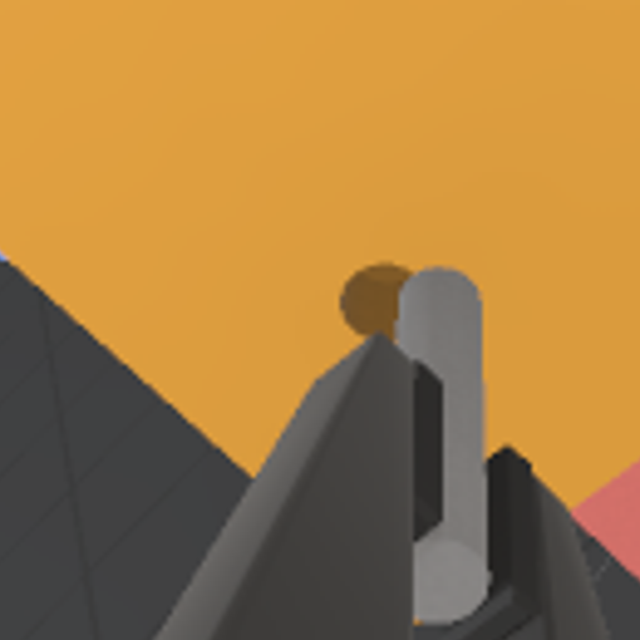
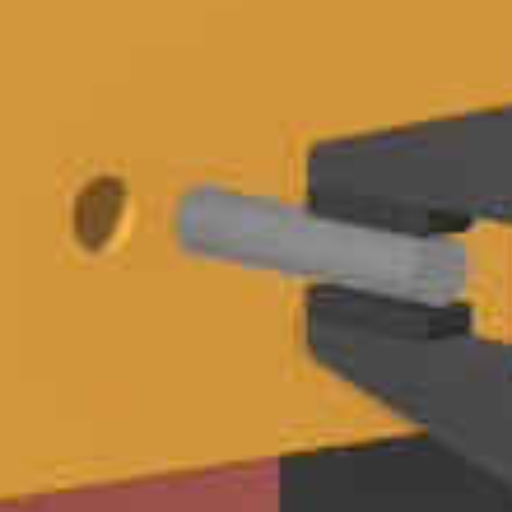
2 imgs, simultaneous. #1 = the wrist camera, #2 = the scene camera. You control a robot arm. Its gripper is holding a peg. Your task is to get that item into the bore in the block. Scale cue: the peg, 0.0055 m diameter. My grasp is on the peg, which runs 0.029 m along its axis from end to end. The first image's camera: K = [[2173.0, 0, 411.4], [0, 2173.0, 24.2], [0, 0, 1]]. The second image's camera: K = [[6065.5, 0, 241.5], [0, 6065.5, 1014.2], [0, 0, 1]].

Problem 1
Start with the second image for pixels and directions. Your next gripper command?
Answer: Move the peg 1.2 mm down in the image and 4.9 mm towards the camera. Then push it straight in.
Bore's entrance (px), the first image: (385, 303)
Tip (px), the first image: (439, 303)
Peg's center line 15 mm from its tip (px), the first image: (438, 430)
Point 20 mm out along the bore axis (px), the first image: (375, 470)
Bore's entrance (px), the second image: (104, 214)
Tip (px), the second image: (199, 219)
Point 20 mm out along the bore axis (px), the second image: (261, 248)
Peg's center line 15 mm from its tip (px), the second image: (319, 244)
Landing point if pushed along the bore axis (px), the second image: (155, 209)
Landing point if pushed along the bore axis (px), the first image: (440, 261)
